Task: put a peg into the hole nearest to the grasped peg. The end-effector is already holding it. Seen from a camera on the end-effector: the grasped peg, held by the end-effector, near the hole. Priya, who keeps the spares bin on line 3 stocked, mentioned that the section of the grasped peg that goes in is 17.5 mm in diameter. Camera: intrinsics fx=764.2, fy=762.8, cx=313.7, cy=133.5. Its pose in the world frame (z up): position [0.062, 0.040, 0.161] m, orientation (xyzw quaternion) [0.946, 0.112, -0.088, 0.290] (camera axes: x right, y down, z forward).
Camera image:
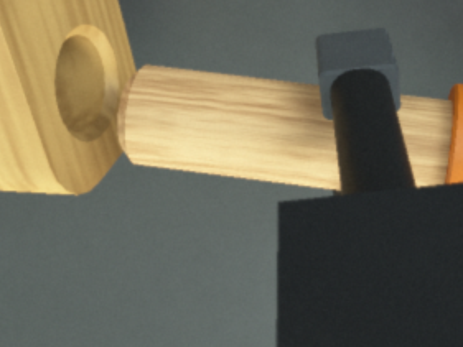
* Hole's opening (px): (88, 83)
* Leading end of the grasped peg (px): (131, 113)
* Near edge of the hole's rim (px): (60, 81)
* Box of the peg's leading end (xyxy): [117, 75, 143, 150]
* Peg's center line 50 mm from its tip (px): (415, 148)
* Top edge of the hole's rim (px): (89, 34)
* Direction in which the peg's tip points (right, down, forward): [-0.99, -0.12, 0.08]

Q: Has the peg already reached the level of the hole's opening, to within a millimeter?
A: No
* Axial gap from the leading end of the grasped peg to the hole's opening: 10.0 mm
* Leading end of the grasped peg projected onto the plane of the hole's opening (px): (80, 111)

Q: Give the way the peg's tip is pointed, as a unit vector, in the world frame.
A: [-0.99, -0.11, 0.10]

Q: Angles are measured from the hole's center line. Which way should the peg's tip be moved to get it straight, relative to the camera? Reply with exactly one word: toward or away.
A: away

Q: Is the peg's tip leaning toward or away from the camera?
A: It's leaning toward the camera.

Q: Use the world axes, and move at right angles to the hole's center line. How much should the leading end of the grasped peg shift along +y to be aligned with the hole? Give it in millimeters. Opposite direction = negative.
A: 3.1

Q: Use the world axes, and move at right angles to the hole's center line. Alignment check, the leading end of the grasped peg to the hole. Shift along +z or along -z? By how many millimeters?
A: -z, 4.8 mm

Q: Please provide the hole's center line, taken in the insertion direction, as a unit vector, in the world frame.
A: [-0.96, -0.28, 0.00]

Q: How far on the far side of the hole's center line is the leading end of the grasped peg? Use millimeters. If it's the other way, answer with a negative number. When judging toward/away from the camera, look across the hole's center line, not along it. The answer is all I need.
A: -2.6

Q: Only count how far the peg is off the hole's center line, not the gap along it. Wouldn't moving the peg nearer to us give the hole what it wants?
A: No
